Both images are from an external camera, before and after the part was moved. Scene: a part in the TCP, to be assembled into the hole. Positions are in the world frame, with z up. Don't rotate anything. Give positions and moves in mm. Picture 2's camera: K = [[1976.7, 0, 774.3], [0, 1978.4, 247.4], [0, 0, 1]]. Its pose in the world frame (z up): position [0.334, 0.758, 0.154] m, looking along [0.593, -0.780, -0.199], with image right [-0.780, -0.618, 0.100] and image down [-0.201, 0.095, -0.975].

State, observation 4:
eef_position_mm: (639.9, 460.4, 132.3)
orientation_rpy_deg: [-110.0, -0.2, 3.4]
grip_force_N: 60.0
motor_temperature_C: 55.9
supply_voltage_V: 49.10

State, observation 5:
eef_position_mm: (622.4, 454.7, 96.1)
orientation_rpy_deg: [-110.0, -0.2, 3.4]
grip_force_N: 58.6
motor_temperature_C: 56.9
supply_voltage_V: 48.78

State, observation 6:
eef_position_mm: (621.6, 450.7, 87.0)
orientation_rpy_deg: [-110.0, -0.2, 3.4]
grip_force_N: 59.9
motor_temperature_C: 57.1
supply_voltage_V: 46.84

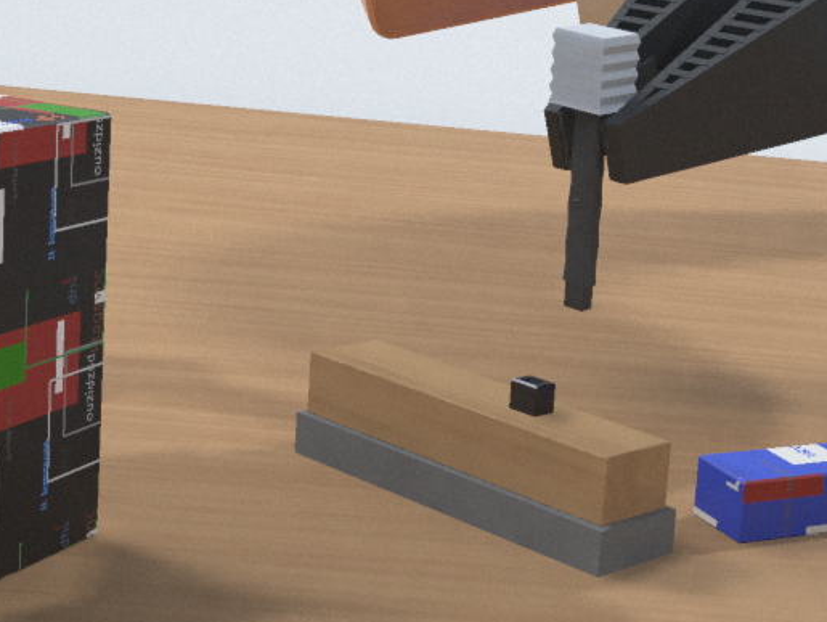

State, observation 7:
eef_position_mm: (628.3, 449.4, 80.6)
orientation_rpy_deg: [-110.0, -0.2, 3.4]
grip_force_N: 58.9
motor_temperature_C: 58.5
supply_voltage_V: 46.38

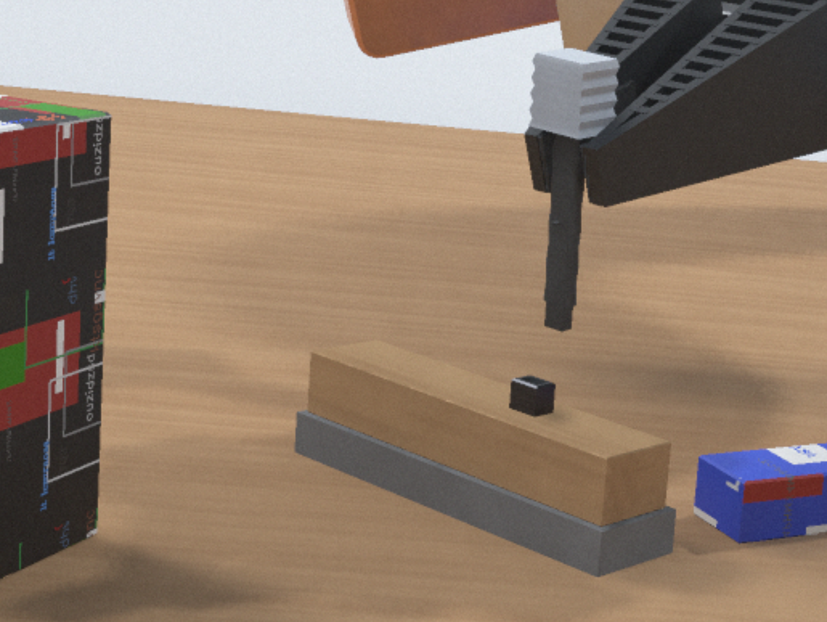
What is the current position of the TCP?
(628.3, 449.4, 80.6)
